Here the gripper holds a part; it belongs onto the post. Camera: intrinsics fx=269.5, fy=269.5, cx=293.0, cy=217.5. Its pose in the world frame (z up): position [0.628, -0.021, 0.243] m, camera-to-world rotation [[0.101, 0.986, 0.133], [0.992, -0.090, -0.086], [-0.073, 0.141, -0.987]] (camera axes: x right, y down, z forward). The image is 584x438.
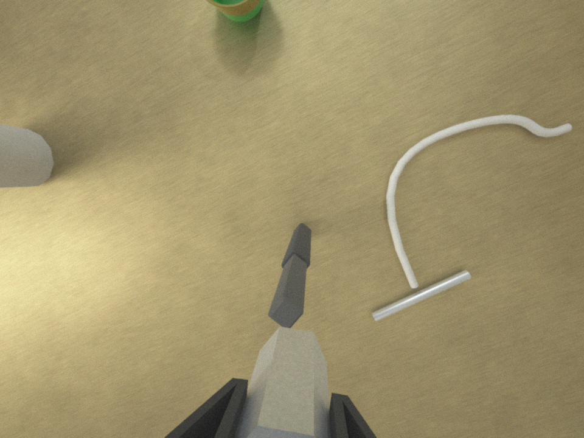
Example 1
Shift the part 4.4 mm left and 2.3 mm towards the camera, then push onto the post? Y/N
Yes. It's already straight, so go ahead.
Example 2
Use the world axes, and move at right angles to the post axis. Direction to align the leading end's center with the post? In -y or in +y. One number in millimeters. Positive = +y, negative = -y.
-3.7
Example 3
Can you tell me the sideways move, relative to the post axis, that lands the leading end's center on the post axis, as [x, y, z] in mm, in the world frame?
[-3.3, -3.7, 0.0]
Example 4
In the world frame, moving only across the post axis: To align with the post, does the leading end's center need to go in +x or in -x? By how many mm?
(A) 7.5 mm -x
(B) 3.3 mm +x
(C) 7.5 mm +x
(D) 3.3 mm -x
D
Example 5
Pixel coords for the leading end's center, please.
(292, 355)
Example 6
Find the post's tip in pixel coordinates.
(285, 315)
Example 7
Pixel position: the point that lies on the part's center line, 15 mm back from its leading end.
(288, 396)
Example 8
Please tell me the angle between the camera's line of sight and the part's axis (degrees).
35
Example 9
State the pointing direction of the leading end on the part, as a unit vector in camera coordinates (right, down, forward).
[0.07, -0.14, 0.99]
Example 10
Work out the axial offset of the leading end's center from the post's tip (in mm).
17.6
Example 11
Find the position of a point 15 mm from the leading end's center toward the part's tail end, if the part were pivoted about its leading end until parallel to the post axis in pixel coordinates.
(288, 396)
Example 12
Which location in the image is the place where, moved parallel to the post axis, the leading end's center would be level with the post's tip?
(296, 323)
